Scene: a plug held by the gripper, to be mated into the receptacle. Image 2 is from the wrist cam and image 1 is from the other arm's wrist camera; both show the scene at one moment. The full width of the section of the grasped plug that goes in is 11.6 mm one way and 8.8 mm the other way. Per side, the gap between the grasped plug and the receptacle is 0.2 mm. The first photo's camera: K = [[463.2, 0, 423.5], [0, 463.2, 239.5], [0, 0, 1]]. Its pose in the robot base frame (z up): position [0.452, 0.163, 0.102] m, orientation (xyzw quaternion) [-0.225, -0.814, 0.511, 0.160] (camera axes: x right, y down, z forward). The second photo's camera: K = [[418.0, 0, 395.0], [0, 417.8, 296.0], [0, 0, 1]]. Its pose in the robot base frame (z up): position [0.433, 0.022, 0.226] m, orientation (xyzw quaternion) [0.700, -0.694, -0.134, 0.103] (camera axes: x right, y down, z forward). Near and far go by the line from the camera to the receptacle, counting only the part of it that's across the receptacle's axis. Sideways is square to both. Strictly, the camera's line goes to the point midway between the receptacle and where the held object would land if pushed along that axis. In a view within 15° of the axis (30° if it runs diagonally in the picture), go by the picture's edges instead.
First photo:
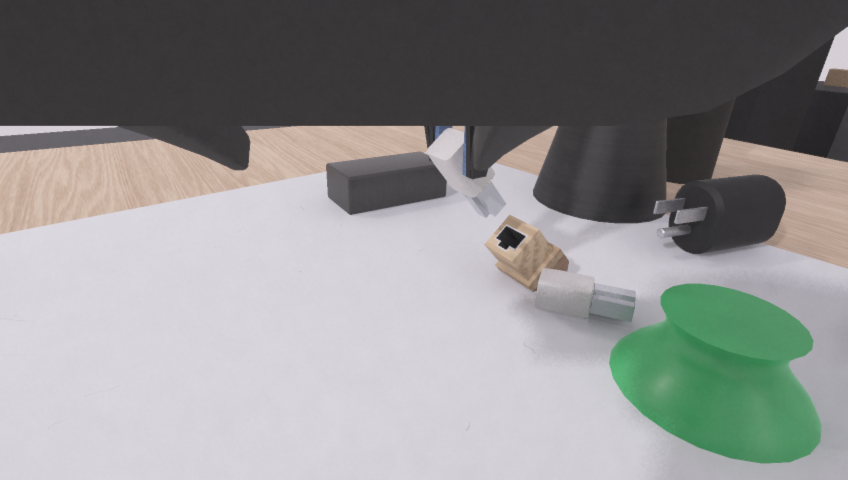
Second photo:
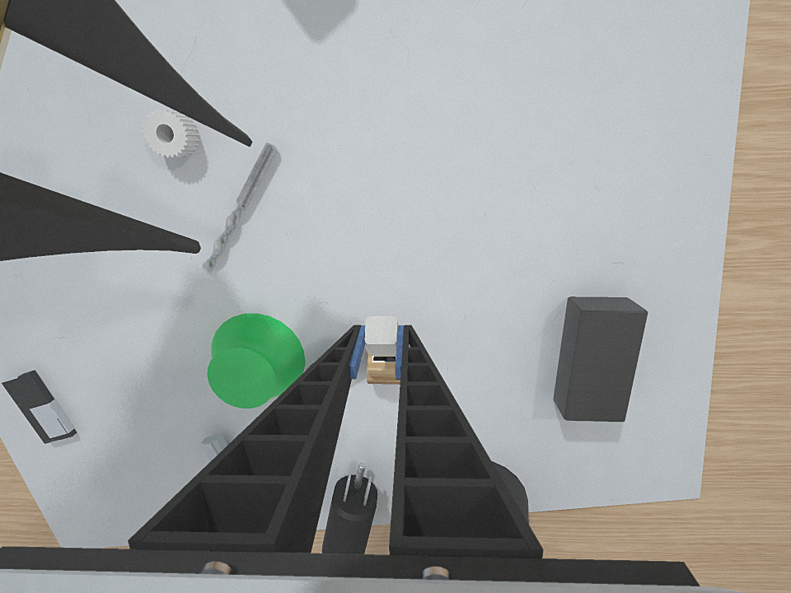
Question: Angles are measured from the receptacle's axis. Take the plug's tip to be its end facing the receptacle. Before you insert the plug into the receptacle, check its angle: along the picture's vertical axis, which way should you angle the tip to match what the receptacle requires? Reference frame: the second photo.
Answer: Down
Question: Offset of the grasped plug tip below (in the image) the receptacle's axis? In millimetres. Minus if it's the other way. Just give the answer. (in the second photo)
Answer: 2
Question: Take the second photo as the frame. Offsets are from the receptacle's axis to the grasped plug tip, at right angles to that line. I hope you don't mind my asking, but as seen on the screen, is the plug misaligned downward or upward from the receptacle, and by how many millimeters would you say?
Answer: Downward, 2 mm
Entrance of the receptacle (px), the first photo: [510, 237]
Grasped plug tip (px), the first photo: [491, 205]
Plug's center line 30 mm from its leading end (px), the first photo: [454, 154]
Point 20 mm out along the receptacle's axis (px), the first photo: [488, 209]
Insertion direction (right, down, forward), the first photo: [0.55, 0.53, 0.64]
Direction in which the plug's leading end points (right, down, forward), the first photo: [0.52, 0.56, 0.65]
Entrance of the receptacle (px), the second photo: [384, 355]
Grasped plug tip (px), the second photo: [386, 350]
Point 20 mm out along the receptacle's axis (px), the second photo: [382, 344]
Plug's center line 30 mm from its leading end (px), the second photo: [381, 333]
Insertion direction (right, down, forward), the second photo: [0.03, 0.39, 0.92]
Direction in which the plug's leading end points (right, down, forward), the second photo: [0.04, 0.36, 0.93]
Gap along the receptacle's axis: 18 mm
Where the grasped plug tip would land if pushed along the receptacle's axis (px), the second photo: [387, 359]
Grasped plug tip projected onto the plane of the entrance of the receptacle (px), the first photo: [511, 231]
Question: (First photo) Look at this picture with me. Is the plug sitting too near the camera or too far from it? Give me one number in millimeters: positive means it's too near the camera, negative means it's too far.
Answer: -2 mm
